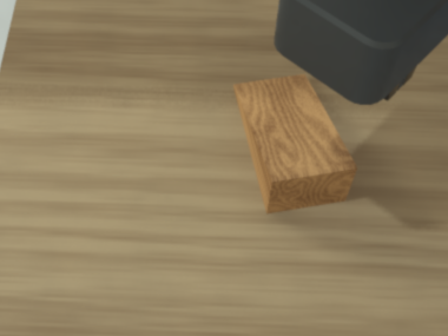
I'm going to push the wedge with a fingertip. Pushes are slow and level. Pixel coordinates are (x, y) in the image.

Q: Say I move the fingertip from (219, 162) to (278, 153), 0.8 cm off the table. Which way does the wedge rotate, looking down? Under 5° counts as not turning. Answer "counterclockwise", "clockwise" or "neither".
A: neither
